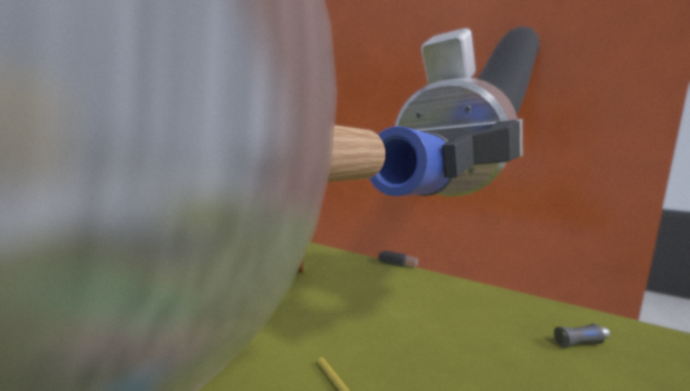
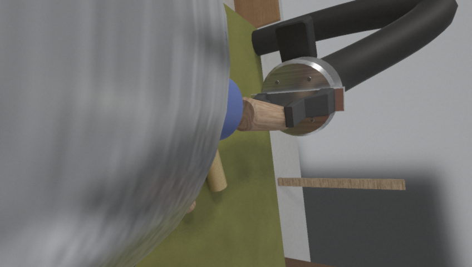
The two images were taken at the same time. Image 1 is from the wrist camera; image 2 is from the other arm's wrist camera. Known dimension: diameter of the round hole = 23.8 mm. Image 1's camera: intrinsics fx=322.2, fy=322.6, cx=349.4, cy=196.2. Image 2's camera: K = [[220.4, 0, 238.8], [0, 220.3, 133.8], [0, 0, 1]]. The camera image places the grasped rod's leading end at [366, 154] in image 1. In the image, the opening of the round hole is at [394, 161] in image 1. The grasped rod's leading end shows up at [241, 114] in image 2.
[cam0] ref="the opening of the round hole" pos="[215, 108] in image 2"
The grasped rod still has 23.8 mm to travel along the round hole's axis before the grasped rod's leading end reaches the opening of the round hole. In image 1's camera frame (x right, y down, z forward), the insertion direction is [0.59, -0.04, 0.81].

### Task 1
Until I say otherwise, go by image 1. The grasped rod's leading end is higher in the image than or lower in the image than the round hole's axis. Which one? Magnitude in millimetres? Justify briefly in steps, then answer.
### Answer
Leading end at [366, 154], round hole at [394, 161]
Gap along the axis ≈ 23.8 mm
Pushed straight in, it lands at [391, 157]
Its miss has a component of 3.5 px up in the image
Scale that way ≈ 1.93 px/mm
Offset = 3.5 / 1.93 = 1.8 mm
Answer: higher, 1.8 mm
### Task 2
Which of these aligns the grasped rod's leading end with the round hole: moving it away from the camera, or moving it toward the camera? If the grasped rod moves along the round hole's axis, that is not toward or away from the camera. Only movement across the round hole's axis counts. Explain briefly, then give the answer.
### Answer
Image 1: leading end at [366, 154], round hole at [394, 161]
Image 2: leading end at [241, 114], round hole at [215, 108]
Let g be the gap along the axis, d the offset away from image 1's camera, and s the offset downward in image 1
s ≈ -1.8 mm
In image 1 it looks 13.3 mm out along the axis: 0.48 g + 0.88 d + 0.01 s = 13.3
In image 2 it looks 1.7 mm across the axis (down is positive): 0.96 d + 0.27 s = 1.7
Solving: g = 23.6 mm, d = 2.3 mm
Answer: toward
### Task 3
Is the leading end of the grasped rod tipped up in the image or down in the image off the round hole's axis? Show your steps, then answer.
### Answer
Leading end at [366, 154]
20 mm back along its center line: [339, 153]
If it were straight, that would be at [339, 151]
The difference has a component of 2.3 px down in the image
At about 2.44 px/mm, that's 2.3 / 2.44 = 0.9 mm
Its rear end leans asin(0.9 / 20) = 3° that way, so its leading end points up in the image
Answer: up
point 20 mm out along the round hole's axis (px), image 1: [374, 159]
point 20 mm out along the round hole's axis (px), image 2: [235, 110]
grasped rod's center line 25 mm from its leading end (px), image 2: [258, 116]
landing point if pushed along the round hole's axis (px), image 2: [218, 111]
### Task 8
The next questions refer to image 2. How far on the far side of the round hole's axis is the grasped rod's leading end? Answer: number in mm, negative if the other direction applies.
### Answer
-2.3
